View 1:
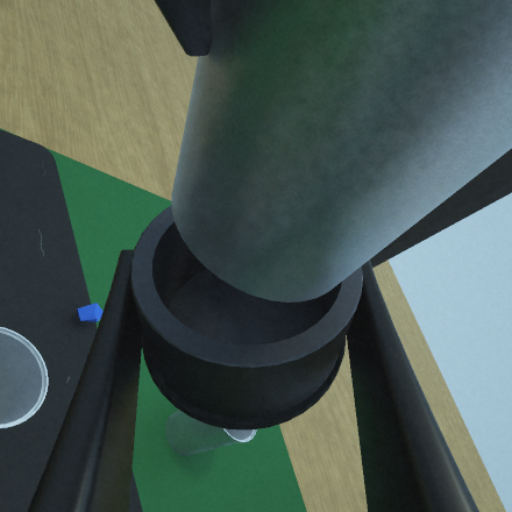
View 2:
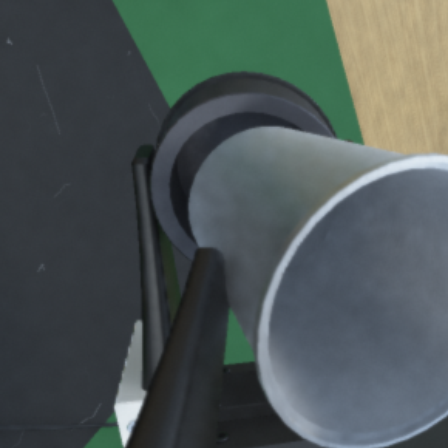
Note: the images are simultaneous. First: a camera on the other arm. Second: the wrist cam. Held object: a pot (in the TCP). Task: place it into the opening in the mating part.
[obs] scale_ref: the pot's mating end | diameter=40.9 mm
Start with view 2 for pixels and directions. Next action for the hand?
Tilt the pot's back end 19.5° to the left and 2.5° toward the viewer, pivoting on its tip. Shift the pot 0.31 cm to the left. Then guide it straight in.
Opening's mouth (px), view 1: x=249, y=261
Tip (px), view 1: x=265, y=220
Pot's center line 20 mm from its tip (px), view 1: x=308, y=151
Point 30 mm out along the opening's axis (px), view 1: x=254, y=159
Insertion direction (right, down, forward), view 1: [-0.09, 0.61, 0.79]
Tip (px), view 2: x=268, y=205
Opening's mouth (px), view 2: x=255, y=193
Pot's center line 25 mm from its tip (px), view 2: x=310, y=237
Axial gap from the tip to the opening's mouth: 1.31 cm
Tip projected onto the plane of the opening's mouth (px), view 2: x=266, y=190
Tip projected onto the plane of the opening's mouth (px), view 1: x=262, y=259

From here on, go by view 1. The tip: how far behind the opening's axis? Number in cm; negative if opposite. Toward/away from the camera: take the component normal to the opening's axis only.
+0.10

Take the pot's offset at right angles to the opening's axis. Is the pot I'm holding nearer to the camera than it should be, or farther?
It's farther than it should be.
